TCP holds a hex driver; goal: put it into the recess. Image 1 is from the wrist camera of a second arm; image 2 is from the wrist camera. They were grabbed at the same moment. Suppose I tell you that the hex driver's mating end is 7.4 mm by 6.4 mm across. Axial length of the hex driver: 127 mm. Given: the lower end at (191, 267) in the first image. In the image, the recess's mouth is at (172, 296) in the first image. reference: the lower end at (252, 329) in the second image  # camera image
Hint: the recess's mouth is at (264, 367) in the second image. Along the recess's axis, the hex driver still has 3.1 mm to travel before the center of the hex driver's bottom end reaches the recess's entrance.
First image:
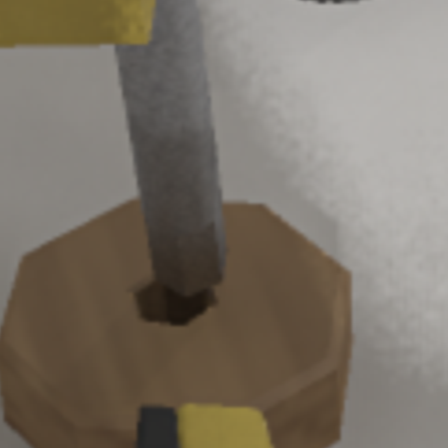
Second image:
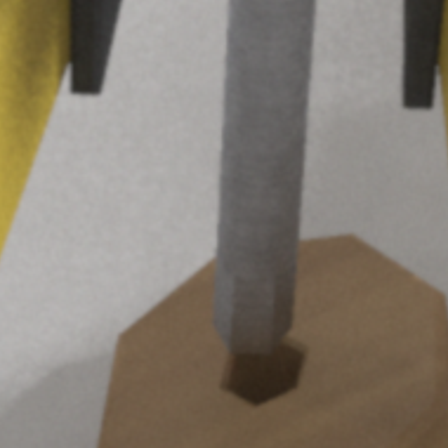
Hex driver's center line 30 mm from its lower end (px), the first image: (160, 58)
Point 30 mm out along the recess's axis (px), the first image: (150, 39)
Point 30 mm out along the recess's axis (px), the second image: (204, 120)
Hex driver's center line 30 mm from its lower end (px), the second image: (267, 76)
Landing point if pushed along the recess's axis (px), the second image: (258, 352)
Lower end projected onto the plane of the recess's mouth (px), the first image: (193, 291)
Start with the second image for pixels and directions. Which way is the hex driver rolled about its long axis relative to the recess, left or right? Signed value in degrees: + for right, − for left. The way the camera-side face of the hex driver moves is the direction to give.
-22
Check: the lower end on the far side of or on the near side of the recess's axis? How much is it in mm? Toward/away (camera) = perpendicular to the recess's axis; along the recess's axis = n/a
Far side, 2.0 mm
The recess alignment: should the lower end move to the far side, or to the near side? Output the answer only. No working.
Near side
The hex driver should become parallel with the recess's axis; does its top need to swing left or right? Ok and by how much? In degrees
Left, 12 degrees
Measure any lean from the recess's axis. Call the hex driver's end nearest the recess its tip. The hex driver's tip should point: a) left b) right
b
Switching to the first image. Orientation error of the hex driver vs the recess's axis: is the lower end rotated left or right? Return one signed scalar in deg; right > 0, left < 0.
2
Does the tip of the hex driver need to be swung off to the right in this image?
No.
